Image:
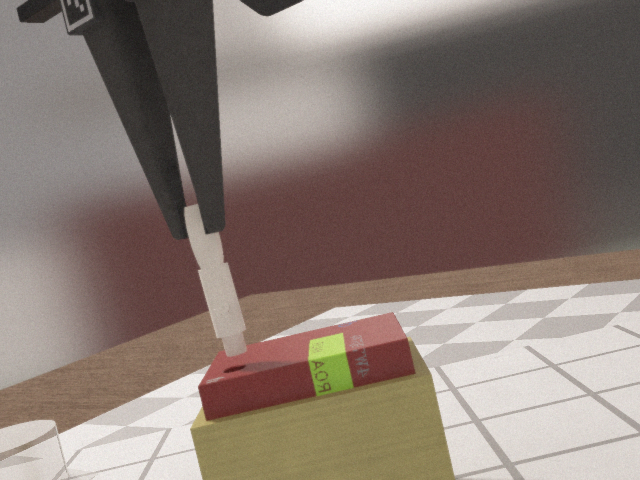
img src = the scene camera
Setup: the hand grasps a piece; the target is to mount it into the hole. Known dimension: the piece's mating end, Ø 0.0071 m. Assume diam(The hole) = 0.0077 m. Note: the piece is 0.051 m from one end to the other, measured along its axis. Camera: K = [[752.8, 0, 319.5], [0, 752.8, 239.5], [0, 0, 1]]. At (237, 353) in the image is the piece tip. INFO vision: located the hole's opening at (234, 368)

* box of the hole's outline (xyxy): [222, 365, 245, 372]
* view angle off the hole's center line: 78 degrees
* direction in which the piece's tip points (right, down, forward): [0.26, 0.96, 0.05]
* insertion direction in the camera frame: [0.23, 0.97, 0.07]
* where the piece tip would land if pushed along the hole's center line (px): (240, 366)
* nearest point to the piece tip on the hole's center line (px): (231, 356)
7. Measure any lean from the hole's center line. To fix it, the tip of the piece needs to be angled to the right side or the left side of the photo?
It needs to be angled to the left side.
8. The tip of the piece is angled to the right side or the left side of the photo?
It is angled to the right side.
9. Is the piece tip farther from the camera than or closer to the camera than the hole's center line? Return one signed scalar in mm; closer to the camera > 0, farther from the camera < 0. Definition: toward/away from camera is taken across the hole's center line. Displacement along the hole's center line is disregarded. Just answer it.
-1.8
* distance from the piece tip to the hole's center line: 2.7 mm
